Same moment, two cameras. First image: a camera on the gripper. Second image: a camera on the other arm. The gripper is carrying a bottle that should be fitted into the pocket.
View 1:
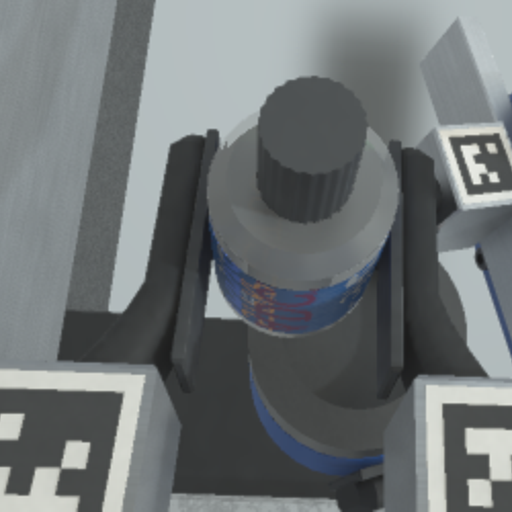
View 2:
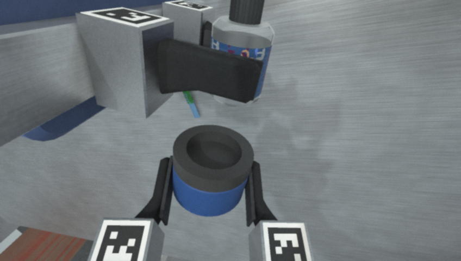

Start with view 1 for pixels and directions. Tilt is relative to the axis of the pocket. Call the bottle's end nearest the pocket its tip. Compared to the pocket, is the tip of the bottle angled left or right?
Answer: Left.
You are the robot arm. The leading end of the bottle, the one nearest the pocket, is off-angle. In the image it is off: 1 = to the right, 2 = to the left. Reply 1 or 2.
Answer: 2
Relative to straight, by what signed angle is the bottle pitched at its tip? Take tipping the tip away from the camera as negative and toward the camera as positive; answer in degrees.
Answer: -2°
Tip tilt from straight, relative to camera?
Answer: 2° away from the camera.
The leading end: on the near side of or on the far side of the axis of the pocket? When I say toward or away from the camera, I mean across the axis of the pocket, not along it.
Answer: Far side
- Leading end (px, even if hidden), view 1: [293, 260]
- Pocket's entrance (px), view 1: [358, 326]
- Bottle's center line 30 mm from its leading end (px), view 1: [307, 164]
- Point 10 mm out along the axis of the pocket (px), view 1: [365, 305]
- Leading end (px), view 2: [233, 96]
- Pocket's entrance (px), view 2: [214, 148]
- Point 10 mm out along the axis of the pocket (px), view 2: [217, 129]
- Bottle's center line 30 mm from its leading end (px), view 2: [246, 9]
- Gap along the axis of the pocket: 20 mm
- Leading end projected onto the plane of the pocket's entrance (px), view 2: [226, 135]
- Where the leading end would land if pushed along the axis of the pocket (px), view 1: [290, 309]
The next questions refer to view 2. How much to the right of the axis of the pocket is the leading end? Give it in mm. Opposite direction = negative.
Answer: 4
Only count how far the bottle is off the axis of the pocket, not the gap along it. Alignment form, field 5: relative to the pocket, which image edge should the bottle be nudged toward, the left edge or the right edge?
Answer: Left edge
